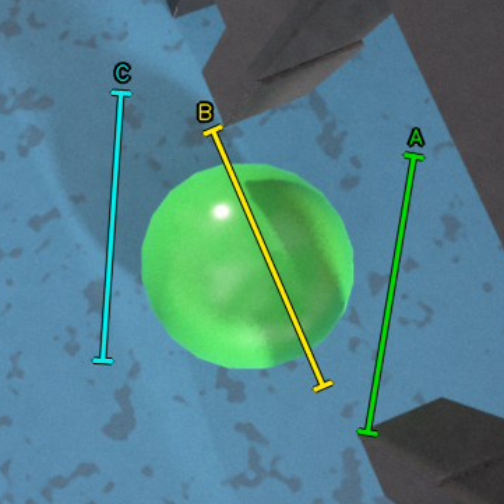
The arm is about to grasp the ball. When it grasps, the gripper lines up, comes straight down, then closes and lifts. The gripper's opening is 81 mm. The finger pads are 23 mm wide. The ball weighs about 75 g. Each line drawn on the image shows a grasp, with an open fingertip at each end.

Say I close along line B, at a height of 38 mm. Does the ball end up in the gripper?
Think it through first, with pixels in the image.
Open fingertips: (212, 130) and (322, 386)
Way in: clear.
The fingers overlap it by 24 mm from their tips.
Width at the pads: 59 mm
Once gripped, the pads press on it about 10° from head-on.
Weight: about 75 g
Center of mass: (242, 264), 6 mm horizontally from the middle of where it's gripped
The pads can hold that.
Answer: Yes.
